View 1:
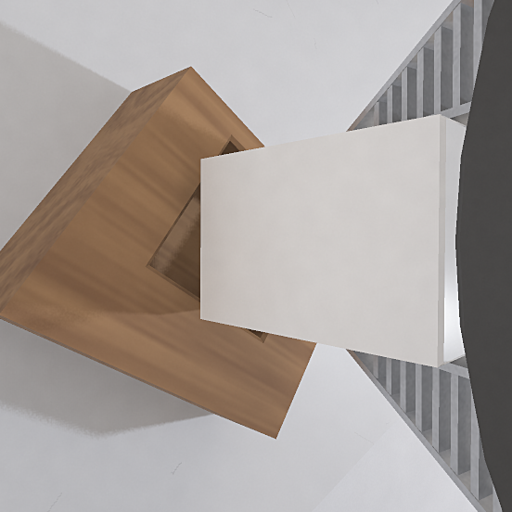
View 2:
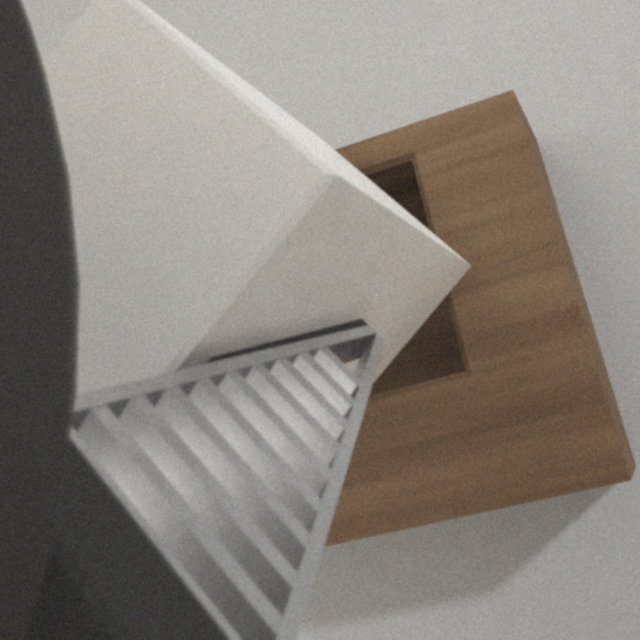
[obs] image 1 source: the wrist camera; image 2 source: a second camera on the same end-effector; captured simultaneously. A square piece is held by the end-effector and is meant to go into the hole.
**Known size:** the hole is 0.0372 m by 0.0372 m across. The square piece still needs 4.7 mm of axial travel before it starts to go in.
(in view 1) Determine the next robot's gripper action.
Turn the square piece 34.4° clockwise, as seen from its back end. Move the square piece 1 mm toward the bottom of the picture and 1 mm nearer to the camera. Then push it straight in.
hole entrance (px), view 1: (248, 242)
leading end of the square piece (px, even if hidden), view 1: (261, 239)
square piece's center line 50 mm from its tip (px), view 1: (435, 241)
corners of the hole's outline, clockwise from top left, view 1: (232, 140), (316, 226), (262, 338), (151, 265)
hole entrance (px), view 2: (334, 290)
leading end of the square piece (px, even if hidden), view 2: (323, 280)
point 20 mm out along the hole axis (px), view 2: (286, 274)
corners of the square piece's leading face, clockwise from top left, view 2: (319, 141), (466, 266), (328, 432), (194, 293)
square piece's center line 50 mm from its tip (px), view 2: (159, 225)
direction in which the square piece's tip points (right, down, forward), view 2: [0.31, 0.22, 0.93]
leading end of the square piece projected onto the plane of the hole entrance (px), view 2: (333, 284)
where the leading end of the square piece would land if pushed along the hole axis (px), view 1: (250, 239)

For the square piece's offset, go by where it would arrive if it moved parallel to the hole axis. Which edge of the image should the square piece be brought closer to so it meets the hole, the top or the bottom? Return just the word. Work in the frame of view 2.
bottom
